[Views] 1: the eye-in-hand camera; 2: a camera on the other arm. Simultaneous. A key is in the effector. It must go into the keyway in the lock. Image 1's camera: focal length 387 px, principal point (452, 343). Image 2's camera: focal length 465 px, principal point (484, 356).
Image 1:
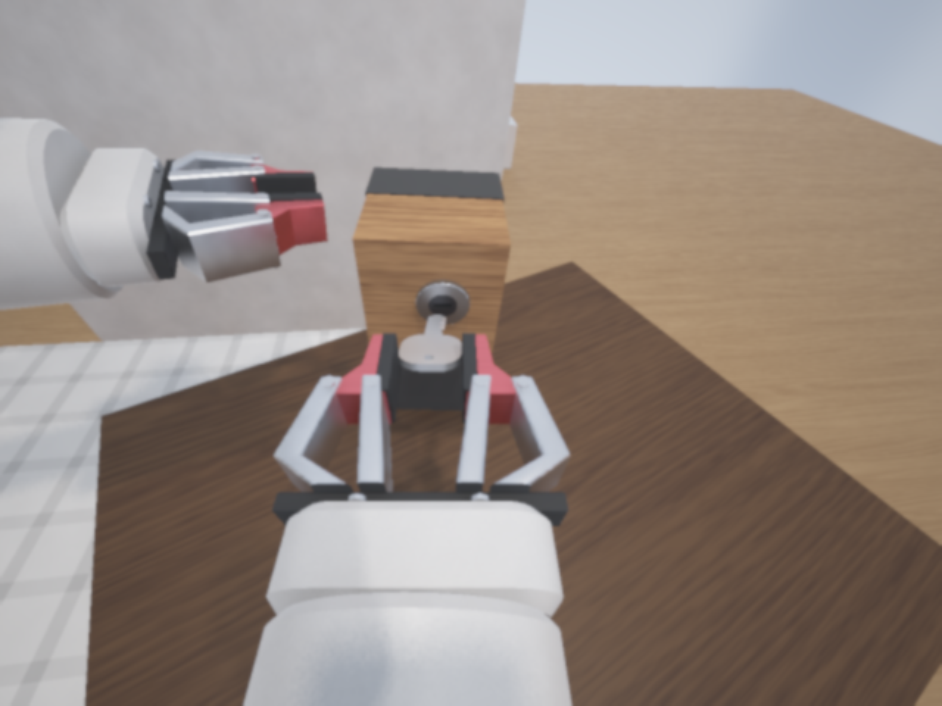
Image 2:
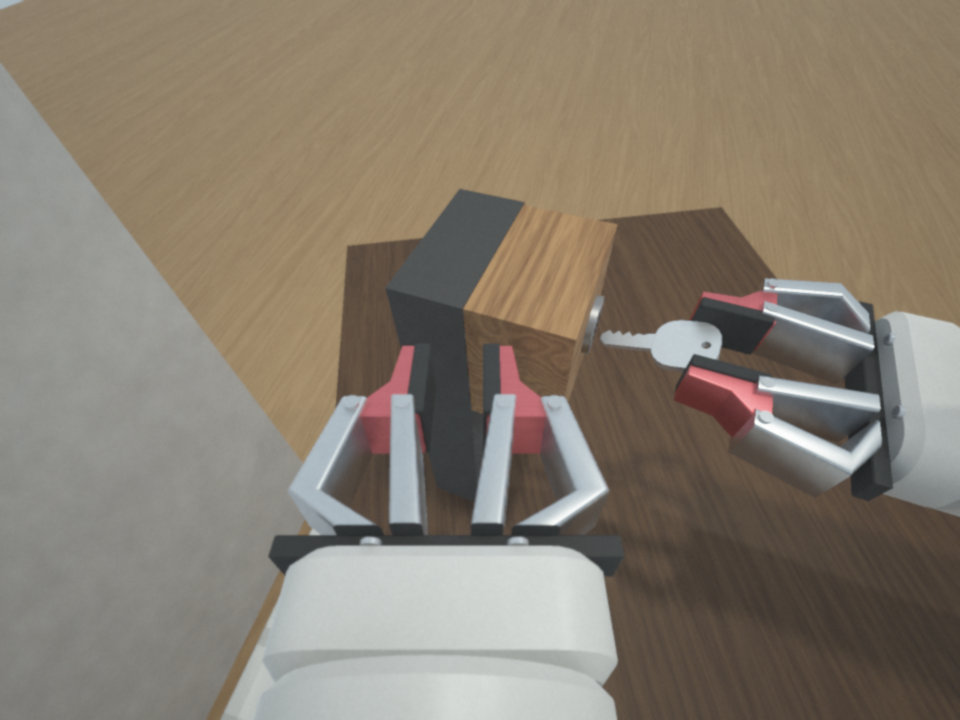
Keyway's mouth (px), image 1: (442, 305)
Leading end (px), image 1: (437, 316)
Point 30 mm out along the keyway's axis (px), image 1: (441, 348)
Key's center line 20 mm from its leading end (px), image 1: (434, 334)
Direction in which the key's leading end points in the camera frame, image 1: [0.05, -0.47, 0.88]
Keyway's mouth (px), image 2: (596, 325)
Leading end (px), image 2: (601, 337)
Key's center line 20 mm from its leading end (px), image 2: (645, 342)
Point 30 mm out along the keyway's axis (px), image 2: (662, 343)
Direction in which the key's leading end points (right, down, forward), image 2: [-0.85, -0.12, 0.51]
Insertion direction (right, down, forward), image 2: [-0.93, -0.28, 0.24]
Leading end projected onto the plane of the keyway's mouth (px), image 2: (593, 335)
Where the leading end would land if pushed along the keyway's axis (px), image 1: (437, 312)
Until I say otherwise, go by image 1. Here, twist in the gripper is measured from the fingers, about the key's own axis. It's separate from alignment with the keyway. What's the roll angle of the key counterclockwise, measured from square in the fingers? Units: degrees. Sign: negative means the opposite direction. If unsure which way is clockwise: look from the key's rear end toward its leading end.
0
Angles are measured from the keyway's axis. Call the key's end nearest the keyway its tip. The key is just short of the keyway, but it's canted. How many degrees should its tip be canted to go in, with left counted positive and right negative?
+4°
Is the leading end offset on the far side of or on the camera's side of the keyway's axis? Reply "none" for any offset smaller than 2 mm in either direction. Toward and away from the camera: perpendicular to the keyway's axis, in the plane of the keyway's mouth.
Far side
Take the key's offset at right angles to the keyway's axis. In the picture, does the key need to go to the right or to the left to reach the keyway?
It needs to go to the right.
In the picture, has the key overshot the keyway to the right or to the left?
It has overshot to the left.
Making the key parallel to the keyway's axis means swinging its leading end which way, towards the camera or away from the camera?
Towards
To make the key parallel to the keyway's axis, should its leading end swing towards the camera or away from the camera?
Towards
